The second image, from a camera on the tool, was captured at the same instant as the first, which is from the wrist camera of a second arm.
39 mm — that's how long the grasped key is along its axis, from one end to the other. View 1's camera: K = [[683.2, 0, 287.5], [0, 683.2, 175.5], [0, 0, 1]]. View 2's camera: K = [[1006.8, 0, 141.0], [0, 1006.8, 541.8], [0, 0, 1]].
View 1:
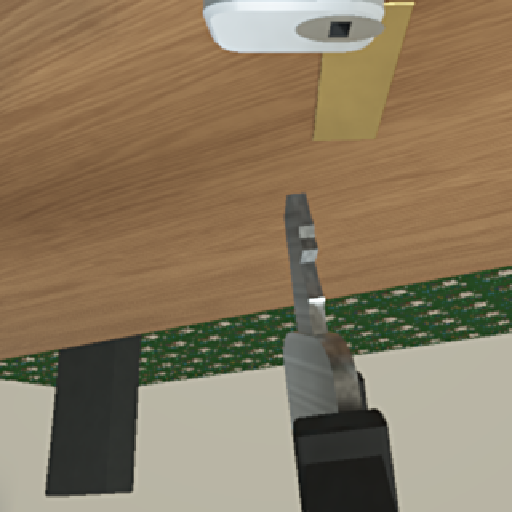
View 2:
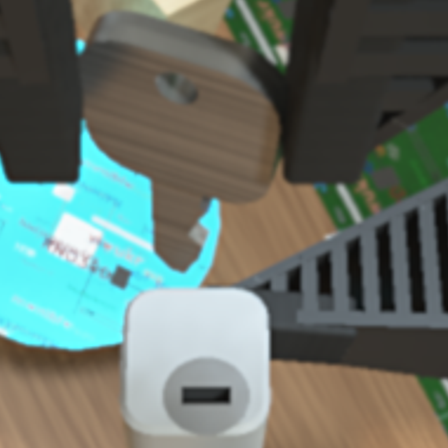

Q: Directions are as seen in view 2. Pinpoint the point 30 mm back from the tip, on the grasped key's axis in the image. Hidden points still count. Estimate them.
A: [182, 108]
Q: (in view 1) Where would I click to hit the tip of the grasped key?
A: [296, 194]
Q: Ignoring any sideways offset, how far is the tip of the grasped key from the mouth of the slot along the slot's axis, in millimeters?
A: 23 mm
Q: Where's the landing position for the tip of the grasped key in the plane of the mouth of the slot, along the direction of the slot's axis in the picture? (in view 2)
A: [181, 357]
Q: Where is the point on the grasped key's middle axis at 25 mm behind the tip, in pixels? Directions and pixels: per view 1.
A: [318, 374]
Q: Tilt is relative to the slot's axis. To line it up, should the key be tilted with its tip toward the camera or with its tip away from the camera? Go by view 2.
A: Tilt it 7° with its tip toward the camera.
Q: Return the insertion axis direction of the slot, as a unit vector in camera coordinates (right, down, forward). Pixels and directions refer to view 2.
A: [0.04, 0.33, 0.94]
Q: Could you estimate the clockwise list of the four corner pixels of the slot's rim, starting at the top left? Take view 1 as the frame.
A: [330, 21], [352, 21], [348, 37], [327, 37]
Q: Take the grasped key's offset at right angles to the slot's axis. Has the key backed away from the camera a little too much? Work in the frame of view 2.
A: Yes
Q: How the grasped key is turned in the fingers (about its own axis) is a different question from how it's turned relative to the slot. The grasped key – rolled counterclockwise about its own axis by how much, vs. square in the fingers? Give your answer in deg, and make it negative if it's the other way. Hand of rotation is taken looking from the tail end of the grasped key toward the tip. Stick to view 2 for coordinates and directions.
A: -20
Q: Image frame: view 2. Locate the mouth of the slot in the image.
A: [206, 395]
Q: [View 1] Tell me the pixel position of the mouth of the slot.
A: [339, 29]
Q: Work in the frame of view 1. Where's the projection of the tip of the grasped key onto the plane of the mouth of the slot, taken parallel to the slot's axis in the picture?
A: [295, 37]
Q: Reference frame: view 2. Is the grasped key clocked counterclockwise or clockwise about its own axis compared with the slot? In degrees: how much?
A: clockwise, 20°
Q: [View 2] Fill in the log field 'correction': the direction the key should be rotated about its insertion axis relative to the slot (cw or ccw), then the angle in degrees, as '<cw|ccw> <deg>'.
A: ccw 20
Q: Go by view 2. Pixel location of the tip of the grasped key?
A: [180, 264]
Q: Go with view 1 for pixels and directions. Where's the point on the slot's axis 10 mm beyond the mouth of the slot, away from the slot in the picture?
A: [340, 100]
